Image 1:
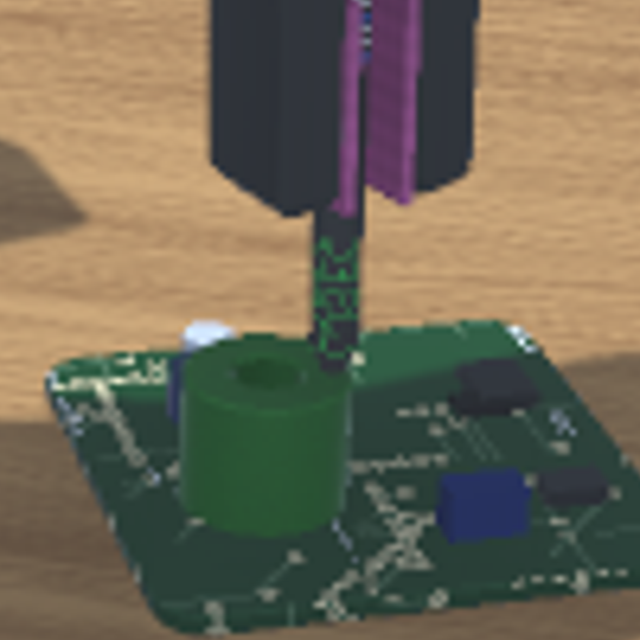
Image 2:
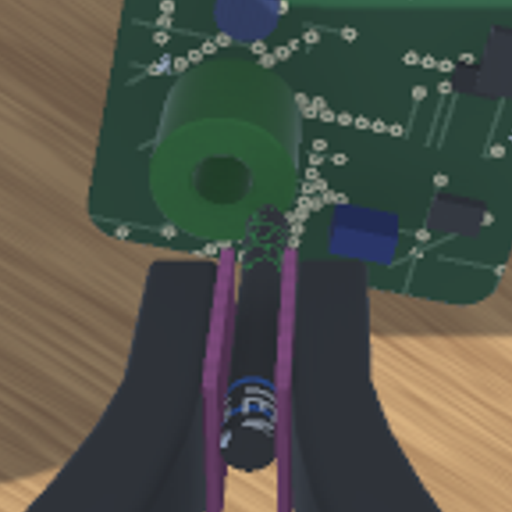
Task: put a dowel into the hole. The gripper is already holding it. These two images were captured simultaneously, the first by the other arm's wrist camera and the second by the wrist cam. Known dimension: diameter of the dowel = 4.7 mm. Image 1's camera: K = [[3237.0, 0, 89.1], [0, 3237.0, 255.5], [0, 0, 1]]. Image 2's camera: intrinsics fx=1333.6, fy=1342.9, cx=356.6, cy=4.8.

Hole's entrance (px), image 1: x=267, y=370
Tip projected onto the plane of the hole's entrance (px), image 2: x=269, y=209
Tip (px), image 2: x=269, y=213
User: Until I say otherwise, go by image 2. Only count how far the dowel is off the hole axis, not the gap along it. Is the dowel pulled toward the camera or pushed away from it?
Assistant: pushed
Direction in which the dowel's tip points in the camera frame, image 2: [-0.01, -0.39, 0.92]
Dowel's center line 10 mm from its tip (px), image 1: x=336, y=268
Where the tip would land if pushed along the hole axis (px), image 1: x=332, y=375
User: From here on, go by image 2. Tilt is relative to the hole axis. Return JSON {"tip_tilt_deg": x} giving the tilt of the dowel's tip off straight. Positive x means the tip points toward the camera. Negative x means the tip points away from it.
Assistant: {"tip_tilt_deg": -4}
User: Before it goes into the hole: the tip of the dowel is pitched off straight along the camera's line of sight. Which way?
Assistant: Away from the lens
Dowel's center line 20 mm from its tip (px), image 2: x=259, y=326
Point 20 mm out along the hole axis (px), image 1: x=277, y=172
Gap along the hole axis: 0.6 mm
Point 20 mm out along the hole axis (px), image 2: x=202, y=305
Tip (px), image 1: x=333, y=369
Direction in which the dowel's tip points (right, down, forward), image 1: [0.00, 0.93, 0.37]
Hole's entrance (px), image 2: x=222, y=183
